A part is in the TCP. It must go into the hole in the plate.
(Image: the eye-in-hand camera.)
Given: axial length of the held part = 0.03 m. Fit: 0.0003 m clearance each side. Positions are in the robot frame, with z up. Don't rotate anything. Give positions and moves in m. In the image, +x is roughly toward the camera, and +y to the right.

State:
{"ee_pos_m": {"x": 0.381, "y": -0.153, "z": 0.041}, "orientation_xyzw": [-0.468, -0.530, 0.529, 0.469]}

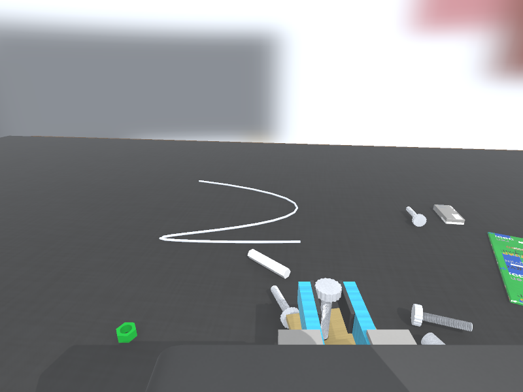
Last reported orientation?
[-0.468, -0.530, 0.529, 0.469]
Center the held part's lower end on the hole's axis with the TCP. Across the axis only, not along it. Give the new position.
{"x": 0.381, "y": -0.153, "z": 0.041}
